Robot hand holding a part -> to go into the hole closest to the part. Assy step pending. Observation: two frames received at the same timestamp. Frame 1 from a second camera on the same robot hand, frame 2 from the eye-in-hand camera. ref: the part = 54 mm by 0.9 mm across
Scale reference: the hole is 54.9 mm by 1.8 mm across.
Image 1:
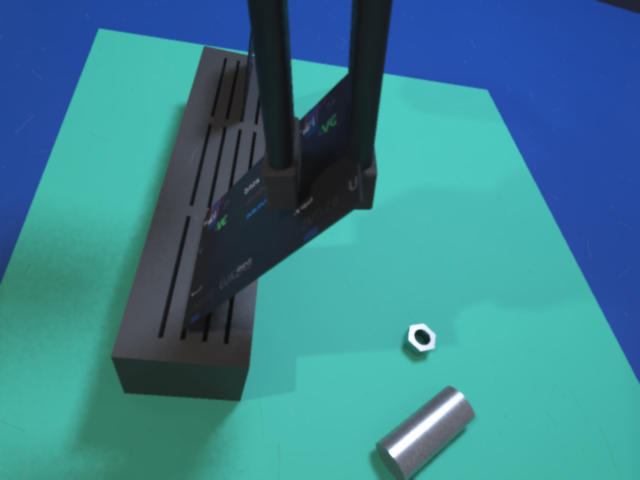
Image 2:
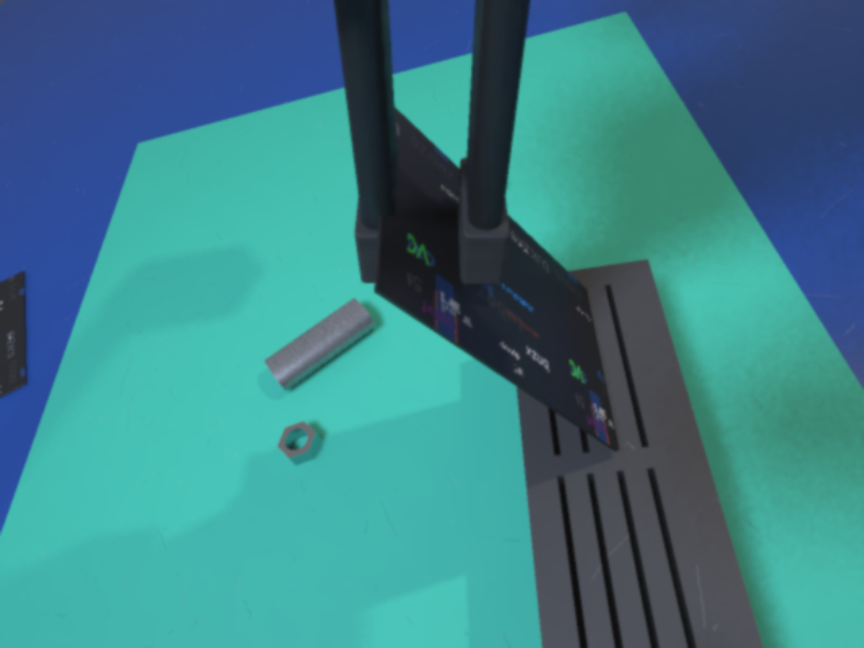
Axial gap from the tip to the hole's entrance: 2 mm
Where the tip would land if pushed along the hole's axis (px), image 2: (599, 367)
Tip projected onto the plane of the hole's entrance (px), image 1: (196, 269)
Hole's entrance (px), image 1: (195, 273)
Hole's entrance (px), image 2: (598, 361)
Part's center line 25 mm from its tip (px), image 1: (232, 234)
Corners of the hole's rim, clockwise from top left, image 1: (204, 219), (208, 219), (185, 338), (180, 338)
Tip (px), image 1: (196, 265)
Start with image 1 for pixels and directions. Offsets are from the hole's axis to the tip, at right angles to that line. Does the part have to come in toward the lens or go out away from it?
in
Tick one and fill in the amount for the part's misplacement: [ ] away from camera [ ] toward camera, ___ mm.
Away from camera, 2 mm
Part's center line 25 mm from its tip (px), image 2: (551, 322)
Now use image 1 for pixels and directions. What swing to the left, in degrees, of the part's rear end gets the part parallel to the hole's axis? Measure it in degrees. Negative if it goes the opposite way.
28
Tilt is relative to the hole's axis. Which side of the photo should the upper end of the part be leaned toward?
The left.
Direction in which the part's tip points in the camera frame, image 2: [0.66, 0.44, 0.61]
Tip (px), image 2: (599, 362)
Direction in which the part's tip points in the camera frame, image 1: [-0.66, 0.46, 0.59]
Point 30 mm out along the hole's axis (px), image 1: (196, 224)
